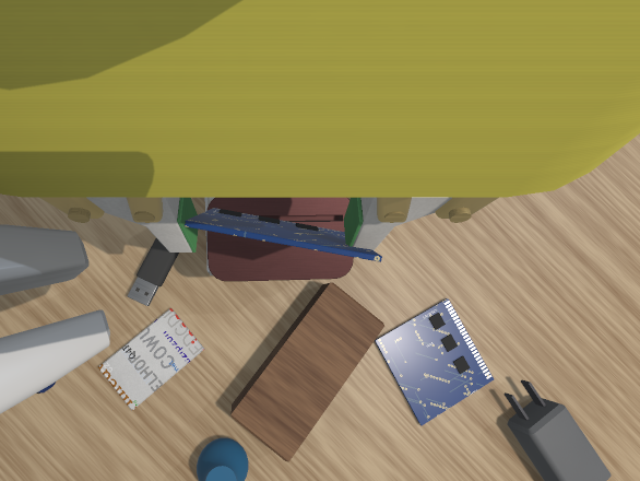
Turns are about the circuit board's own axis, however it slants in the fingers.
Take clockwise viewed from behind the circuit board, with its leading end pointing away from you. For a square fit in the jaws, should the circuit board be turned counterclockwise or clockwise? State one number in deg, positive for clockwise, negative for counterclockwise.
-11
